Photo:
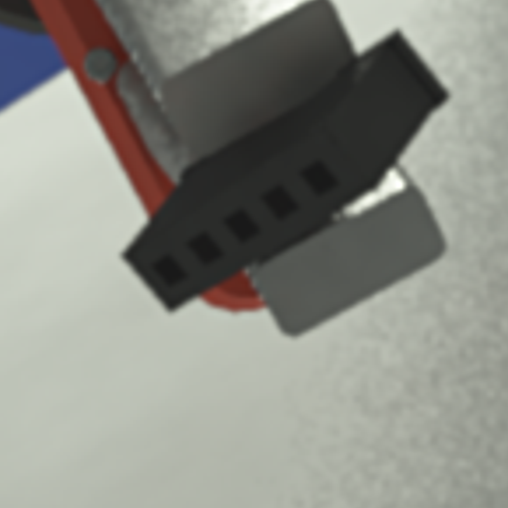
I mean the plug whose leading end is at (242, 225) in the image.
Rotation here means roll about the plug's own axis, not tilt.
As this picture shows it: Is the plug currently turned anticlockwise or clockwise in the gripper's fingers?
Anticlockwise
